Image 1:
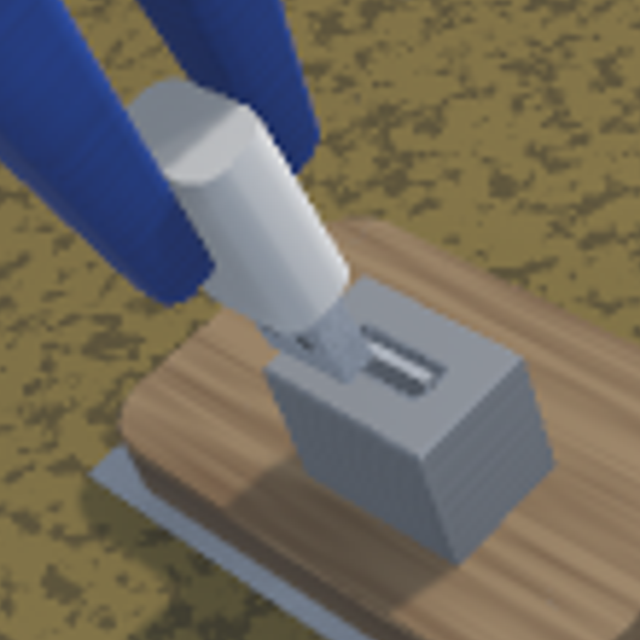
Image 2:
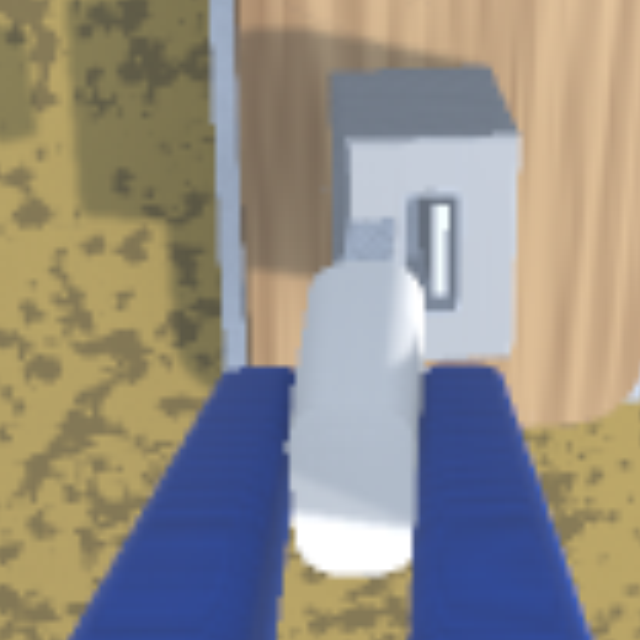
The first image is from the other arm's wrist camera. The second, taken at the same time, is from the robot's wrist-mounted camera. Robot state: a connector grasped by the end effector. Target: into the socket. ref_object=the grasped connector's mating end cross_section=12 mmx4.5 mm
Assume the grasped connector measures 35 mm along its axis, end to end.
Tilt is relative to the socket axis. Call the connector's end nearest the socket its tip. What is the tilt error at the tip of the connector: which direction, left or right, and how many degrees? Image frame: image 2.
Right, 8.4°
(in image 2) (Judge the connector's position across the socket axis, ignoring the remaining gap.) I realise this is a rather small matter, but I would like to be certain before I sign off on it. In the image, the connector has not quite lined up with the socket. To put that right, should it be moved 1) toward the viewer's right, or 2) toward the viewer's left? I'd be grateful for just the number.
1
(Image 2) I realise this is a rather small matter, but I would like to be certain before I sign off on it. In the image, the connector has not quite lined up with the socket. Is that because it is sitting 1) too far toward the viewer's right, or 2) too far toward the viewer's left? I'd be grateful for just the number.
2
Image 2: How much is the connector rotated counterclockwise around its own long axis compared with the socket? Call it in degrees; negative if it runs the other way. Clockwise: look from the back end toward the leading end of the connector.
2.2
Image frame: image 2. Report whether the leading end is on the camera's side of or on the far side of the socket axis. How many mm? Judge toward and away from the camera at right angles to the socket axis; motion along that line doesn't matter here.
camera's side, 3 mm
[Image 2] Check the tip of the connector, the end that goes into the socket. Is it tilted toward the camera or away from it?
Away from it
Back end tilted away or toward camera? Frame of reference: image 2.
toward
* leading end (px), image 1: [321, 350]
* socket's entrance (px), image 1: [389, 361]
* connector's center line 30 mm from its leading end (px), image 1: [205, 167]
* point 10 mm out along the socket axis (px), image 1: [365, 297]
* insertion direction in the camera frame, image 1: [0.20, 0.74, 0.64]
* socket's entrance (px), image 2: [432, 254]
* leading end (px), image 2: [374, 276]
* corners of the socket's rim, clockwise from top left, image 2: [407, 196], [458, 194], [456, 310], [406, 312]
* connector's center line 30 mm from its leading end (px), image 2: [357, 453]
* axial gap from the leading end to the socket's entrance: 7 mm
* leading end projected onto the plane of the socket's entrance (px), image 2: [367, 243]
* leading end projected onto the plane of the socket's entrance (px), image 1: [339, 394]
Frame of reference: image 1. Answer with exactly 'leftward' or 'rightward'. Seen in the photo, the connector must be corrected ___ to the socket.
rightward
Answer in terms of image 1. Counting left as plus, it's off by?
6 mm
